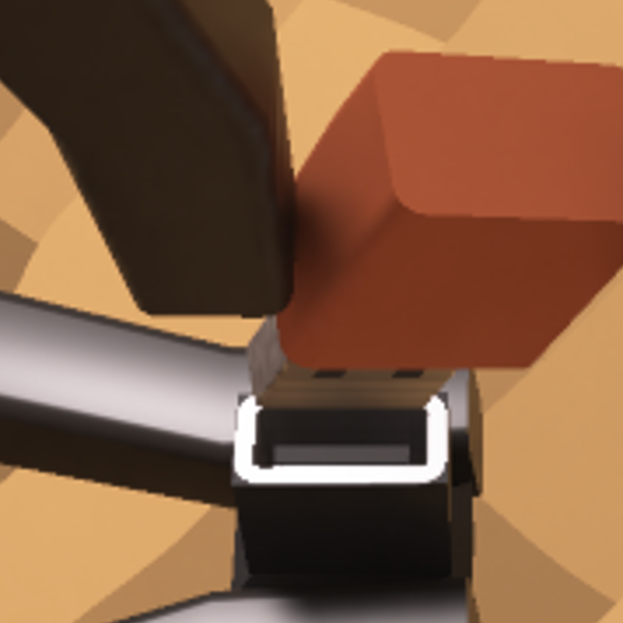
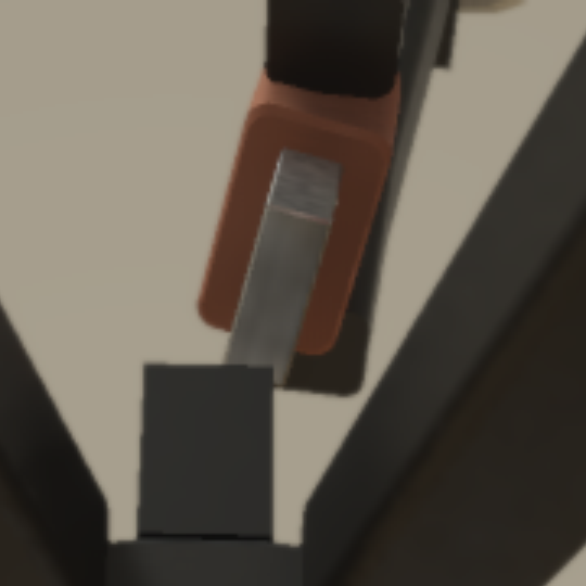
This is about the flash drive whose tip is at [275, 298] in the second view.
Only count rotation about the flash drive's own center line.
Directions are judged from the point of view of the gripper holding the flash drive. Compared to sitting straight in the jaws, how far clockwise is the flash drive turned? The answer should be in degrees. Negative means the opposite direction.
-10.3
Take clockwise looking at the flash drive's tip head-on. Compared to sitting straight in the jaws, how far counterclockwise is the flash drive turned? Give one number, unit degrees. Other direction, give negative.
-10.3
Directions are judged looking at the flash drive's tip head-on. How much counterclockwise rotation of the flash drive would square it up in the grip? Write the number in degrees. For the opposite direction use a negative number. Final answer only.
+10.3
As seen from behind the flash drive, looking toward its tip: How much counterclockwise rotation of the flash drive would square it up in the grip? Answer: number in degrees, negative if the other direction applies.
-10.3
